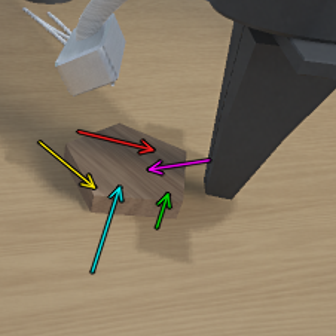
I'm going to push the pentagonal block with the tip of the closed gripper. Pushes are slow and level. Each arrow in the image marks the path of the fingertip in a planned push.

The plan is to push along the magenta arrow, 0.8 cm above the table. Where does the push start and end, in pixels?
From (209, 160) to (149, 169)

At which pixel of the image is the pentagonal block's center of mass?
(126, 168)

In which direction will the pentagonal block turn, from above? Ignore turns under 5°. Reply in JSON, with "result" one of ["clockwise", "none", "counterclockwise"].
{"result": "none"}
